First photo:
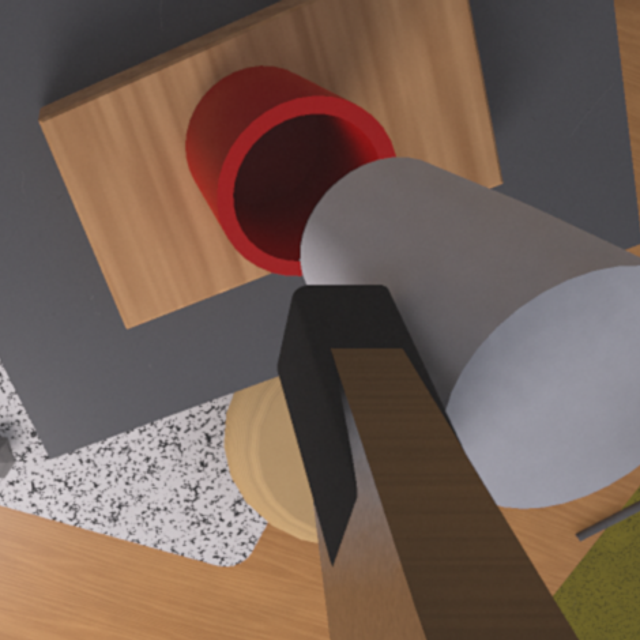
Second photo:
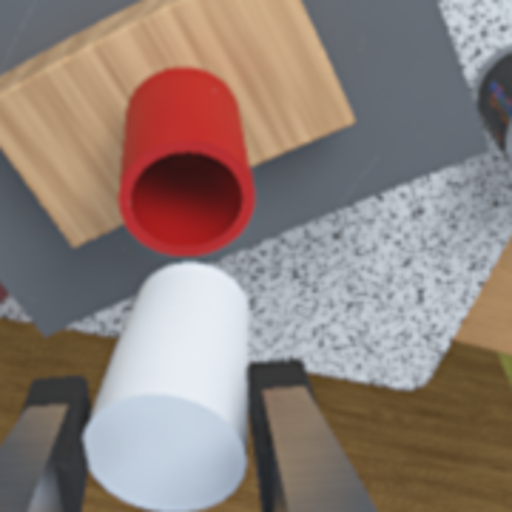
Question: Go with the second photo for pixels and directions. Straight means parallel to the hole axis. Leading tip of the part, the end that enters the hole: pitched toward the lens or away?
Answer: Away
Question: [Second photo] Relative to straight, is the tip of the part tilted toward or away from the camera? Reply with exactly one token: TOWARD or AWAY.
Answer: AWAY
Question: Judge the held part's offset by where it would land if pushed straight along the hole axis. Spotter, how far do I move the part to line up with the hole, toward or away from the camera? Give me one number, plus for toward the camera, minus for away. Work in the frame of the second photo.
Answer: +3 mm
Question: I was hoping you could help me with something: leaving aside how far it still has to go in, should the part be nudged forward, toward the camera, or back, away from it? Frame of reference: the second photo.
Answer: forward
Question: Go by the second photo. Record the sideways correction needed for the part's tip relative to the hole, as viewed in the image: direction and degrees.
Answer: Left, 8.2°
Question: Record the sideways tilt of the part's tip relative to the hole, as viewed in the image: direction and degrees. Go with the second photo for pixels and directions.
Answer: Right, 8.2°
